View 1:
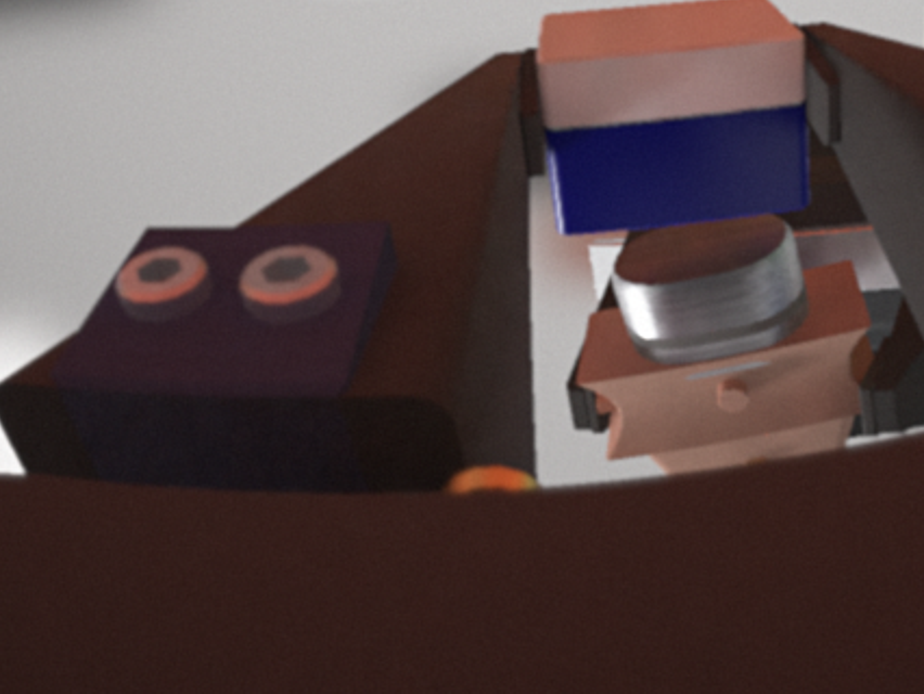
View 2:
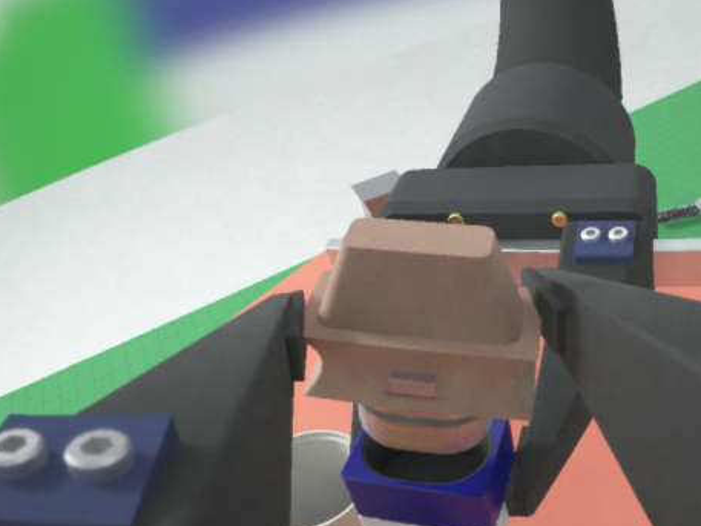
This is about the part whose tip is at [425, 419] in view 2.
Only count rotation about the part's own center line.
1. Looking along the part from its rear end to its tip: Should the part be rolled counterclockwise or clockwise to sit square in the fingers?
counterclockwise
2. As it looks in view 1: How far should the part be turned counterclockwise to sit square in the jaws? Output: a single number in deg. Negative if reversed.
-17.8
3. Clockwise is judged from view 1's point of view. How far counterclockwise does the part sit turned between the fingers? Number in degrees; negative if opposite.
+17.8
